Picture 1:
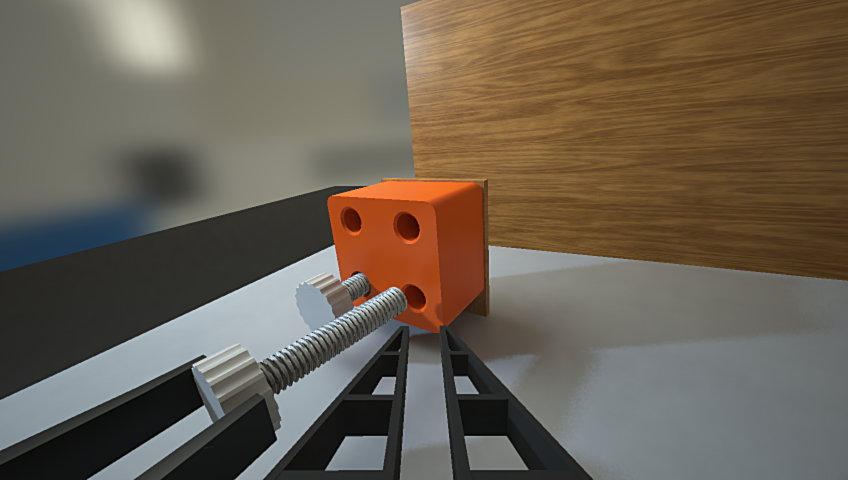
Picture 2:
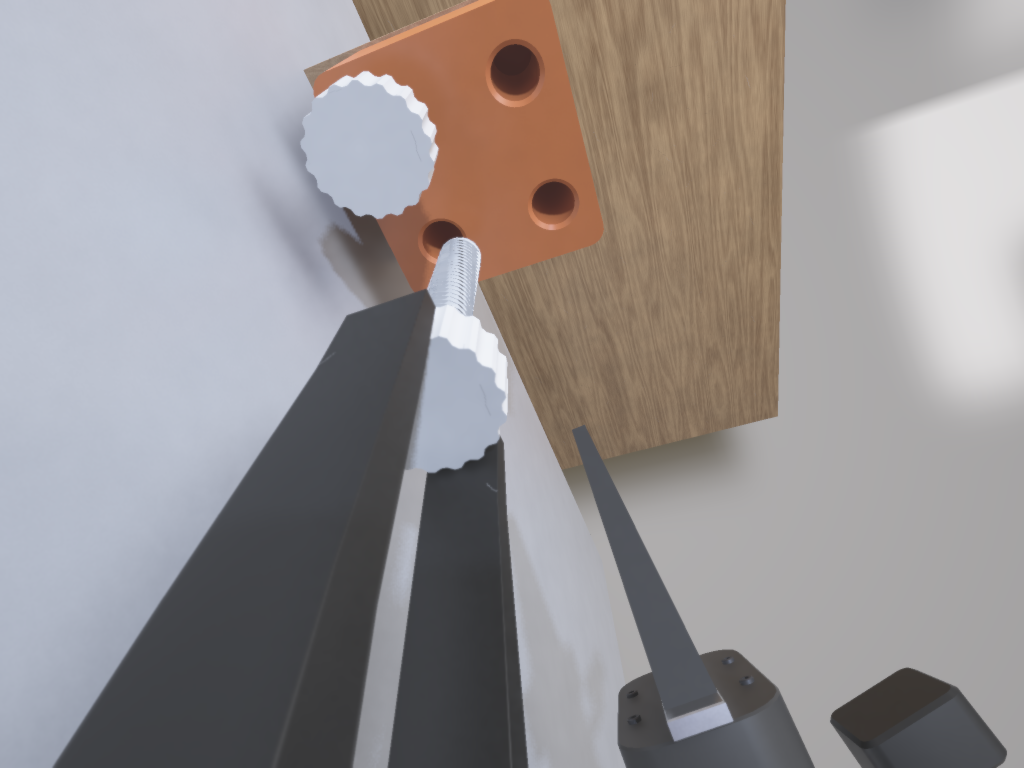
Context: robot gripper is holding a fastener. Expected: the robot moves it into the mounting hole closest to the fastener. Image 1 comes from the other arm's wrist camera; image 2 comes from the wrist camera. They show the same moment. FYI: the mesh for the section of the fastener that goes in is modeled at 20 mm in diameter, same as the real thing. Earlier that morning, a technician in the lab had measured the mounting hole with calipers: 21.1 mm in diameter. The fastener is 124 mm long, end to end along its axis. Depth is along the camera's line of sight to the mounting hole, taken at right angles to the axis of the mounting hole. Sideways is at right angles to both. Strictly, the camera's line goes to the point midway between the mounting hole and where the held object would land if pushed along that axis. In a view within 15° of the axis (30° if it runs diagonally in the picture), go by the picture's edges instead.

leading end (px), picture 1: [397, 298]
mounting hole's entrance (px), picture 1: [413, 298]
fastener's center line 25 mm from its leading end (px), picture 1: [372, 314]
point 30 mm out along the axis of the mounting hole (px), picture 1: [389, 316]
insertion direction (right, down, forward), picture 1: [0.58, -0.31, 0.76]
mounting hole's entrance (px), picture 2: [442, 242]
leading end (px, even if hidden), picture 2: [460, 256]
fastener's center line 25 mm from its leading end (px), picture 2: [455, 276]
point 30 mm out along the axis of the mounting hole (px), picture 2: [437, 268]
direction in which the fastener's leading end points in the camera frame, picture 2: [0.01, -0.55, 0.84]
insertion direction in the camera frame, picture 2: [-0.02, -0.62, 0.79]
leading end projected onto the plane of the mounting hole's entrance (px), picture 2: [463, 239]
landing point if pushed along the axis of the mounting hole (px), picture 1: [414, 287]

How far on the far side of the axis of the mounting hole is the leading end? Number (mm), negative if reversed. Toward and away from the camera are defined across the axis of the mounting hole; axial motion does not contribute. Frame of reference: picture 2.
-3.8

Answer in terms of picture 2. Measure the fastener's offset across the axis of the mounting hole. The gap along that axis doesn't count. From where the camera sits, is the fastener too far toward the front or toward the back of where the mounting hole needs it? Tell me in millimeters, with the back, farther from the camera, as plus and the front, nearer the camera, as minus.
-3.8 mm

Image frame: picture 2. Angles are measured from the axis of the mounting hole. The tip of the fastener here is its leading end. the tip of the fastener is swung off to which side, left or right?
right

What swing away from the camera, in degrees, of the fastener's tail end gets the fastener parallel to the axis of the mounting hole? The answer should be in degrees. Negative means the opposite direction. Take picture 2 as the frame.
4.3

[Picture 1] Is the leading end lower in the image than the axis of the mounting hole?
no

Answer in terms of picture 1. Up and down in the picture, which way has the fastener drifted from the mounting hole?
Up
